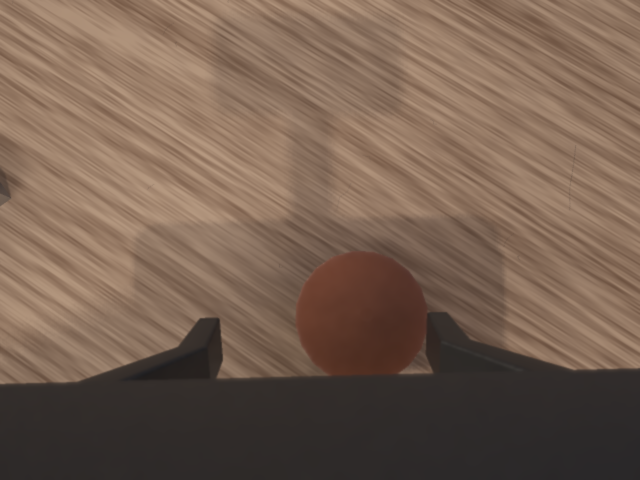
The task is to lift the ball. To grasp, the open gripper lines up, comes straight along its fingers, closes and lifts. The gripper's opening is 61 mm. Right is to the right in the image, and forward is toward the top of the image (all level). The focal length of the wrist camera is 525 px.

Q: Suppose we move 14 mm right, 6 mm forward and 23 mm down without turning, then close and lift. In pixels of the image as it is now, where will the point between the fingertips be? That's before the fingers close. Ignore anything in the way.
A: [365, 317]

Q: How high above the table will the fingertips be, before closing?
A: 28 mm

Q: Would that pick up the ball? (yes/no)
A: yes

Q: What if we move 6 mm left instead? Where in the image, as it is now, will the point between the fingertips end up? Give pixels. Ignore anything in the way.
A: [302, 337]

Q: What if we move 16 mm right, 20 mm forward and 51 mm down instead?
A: [364, 285]

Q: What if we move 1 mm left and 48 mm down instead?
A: [321, 335]

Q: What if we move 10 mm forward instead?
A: [323, 304]

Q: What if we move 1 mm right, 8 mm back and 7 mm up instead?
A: [326, 365]

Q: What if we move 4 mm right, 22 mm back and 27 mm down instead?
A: [336, 402]
